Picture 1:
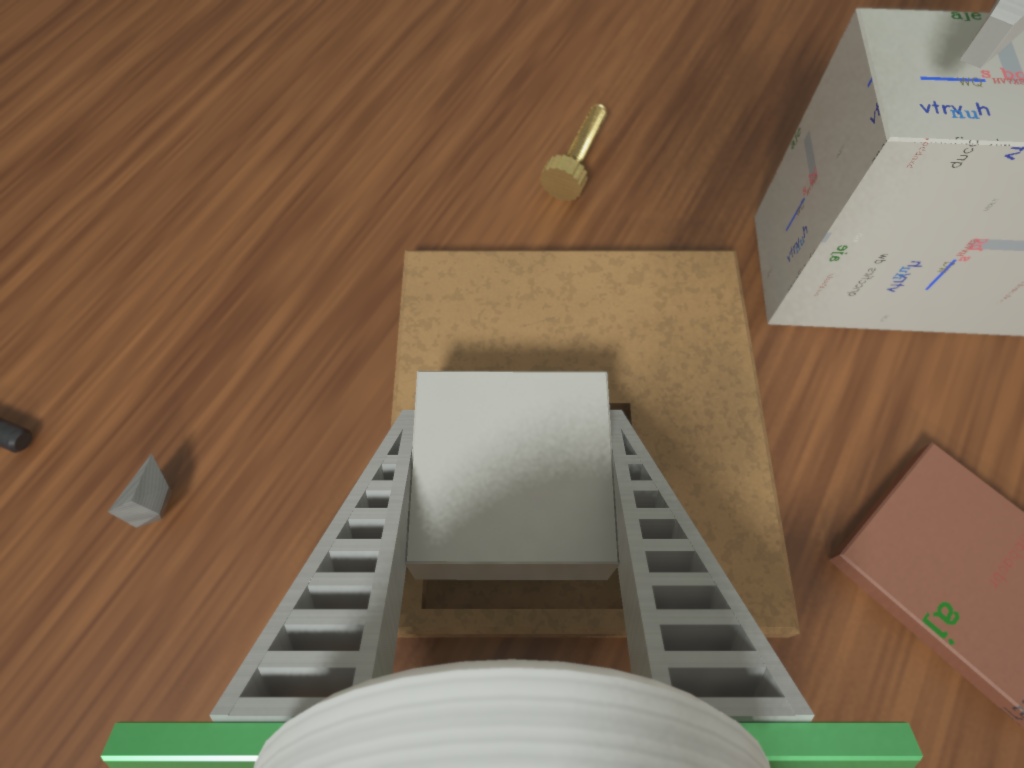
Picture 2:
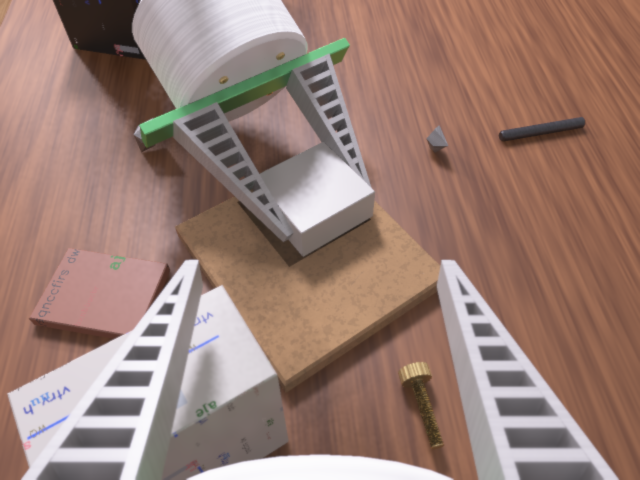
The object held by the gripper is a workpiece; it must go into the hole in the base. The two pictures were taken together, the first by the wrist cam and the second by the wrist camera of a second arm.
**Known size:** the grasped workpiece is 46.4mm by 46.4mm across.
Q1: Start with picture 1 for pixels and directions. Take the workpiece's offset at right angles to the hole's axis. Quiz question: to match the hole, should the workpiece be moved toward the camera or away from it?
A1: Toward it

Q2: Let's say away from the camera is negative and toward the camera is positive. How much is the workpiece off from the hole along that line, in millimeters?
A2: -2.7 mm

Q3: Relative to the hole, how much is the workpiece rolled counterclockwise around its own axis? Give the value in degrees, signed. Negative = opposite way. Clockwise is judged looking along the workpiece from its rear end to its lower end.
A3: 0

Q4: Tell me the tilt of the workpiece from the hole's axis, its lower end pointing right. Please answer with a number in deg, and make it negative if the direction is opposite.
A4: -1

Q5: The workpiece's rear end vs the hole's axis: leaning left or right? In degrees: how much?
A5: Right, 1 degree

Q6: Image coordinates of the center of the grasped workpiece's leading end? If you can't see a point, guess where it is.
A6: (511, 487)

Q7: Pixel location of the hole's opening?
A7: (532, 499)

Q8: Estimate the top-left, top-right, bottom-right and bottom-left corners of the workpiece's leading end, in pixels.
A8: (427, 405), (595, 406), (604, 578), (417, 577)

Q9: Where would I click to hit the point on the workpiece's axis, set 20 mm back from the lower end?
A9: (512, 462)

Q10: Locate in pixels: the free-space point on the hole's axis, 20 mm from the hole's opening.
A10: (534, 474)

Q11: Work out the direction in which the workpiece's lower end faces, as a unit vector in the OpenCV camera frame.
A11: [-0.01, 0.43, 0.91]

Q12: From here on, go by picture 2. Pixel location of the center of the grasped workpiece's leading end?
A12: (314, 209)

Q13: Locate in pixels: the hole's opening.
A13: (303, 210)

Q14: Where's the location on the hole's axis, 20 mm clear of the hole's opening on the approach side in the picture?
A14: (302, 186)

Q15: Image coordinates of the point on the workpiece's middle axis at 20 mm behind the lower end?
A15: (313, 185)

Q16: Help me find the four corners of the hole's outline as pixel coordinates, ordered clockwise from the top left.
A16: (236, 201), (315, 162), (371, 219), (289, 267)

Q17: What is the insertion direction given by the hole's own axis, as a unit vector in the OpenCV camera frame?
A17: [0.00, 0.59, 0.81]

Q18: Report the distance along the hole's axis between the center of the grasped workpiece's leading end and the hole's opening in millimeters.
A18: 0.5 mm

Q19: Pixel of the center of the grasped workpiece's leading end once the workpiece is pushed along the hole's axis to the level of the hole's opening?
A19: (314, 209)

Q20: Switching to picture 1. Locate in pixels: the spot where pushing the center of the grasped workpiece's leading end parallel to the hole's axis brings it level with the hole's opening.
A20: (511, 488)
